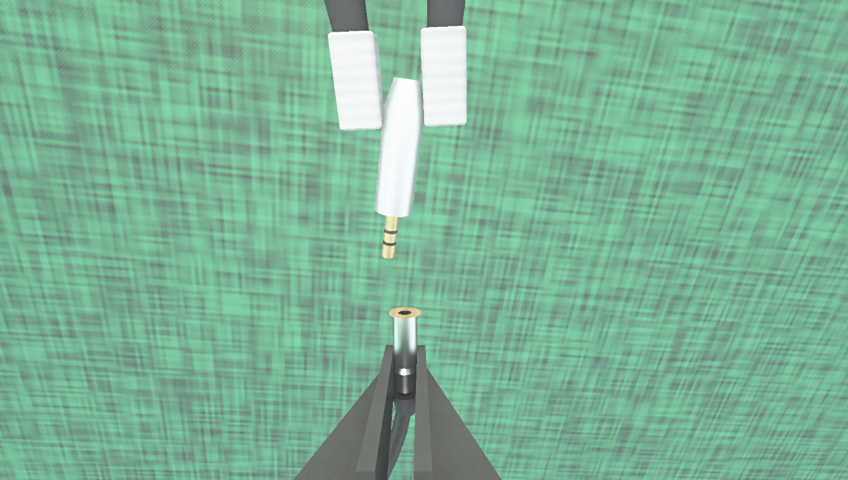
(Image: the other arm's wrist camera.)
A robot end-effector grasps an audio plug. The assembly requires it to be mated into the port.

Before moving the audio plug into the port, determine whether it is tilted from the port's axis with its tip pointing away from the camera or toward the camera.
away

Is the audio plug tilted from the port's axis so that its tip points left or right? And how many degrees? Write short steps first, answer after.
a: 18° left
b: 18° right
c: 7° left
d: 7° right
Tip at (387, 257)
30 mm back along its center line: (399, 149)
If it were straight, that would be at (386, 146)
The difference has a component of 13.8 px right
At about 3.9 px/mm, that's 13.8 / 3.9 = 3.5 mm
Its rear end leans asin(3.5 / 30) = 7° that way, so its tip points left
So: c

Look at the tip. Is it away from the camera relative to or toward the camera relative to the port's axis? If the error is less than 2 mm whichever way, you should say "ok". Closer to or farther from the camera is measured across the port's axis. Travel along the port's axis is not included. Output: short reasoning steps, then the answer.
Tip at (387, 257), port at (404, 312)
Gap along the axis ≈ 15.4 mm
Pushed straight in, it lands at (388, 310)
Its miss has a component of 3.1 px away from the camera
Scale that way ≈ 1.21 px/mm
Offset = 3.1 / 1.21 = 2.6 mm
So: away

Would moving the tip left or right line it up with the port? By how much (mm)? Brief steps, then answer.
Tip at (387, 257), port at (404, 312)
Gap along the axis ≈ 15.4 mm
Pushed straight in, it lands at (388, 310)
Its miss has a component of 16.2 px left
Scale that way ≈ 3.55 px/mm
Offset = 16.2 / 3.55 = 4.6 mm
So: right, 4.6 mm
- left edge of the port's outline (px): (398, 312)
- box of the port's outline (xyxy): [398, 310, 411, 315]
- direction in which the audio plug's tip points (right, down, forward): [-0.14, 0.91, 0.40]
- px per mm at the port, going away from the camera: 1.2
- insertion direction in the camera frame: [0.00, 0.99, 0.16]
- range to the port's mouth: 10.8 cm
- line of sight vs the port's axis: 70°
